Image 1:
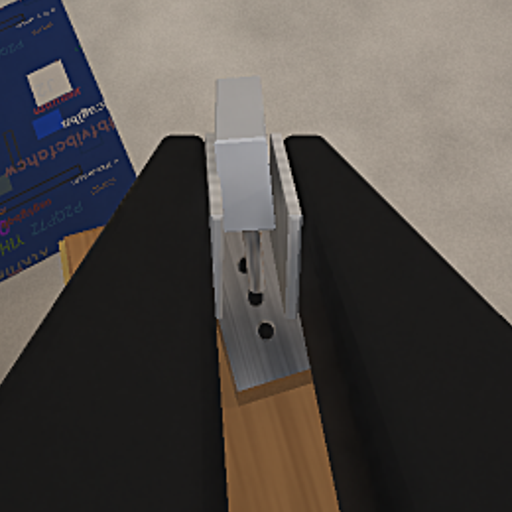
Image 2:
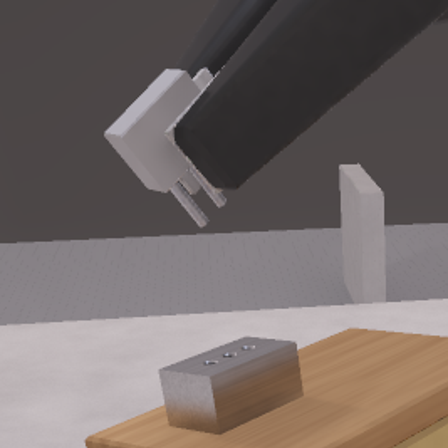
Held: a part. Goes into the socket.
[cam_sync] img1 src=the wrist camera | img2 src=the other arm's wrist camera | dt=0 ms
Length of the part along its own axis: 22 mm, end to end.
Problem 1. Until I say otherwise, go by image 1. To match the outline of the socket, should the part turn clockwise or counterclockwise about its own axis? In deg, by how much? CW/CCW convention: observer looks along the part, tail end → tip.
counterclockwise, 15 degrees
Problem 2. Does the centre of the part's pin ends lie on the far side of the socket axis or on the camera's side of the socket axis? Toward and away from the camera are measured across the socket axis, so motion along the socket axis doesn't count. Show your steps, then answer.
Image 1: tip at x=255, y=259, socket at x=255, y=296
Image 2: tip at x=222, y=203, socket at x=228, y=355
Let g be the gap along the axis, d the offset away from image 1's camera, and s the offset to the right in image 1
s ≈ -0.2 mm
In image 1 it looks 4.3 mm out along the axis: 0.27 g + 0.96 d = 4.3
In image 2 it looks 26.9 mm out along the axis: 0.97 g - 0.1 d + 0.23 s = 26.9
Solving: g = 27.4 mm, d = -3.2 mm
So: camera's side
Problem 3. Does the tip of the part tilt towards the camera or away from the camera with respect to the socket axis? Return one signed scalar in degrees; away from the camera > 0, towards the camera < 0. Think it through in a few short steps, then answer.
If it were straight, the part would be seen about 18° from end-on
It's seen about 52° from end-on
Its tail end leans 52 - 18 = 34° away from the camera, so its tip points towards the camera
So: -34
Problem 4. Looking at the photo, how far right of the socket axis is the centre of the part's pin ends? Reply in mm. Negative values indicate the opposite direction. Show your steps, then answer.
Tip at x=255, y=259, socket at x=255, y=296
Gap along the axis ≈ 27.5 mm
Pushed straight in, it lands at x=253, y=319
Its miss has a component of 1.5 px left
Scale that way ≈ 6.35 px/mm
Offset = 1.5 / 6.35 = 0.2 mm
So: -0.2
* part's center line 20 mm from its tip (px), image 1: x=240, y=121
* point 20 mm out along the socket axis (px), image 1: x=257, y=253
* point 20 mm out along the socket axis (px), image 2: x=211, y=248
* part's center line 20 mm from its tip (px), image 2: x=152, y=112
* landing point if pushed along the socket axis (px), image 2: x=245, y=351
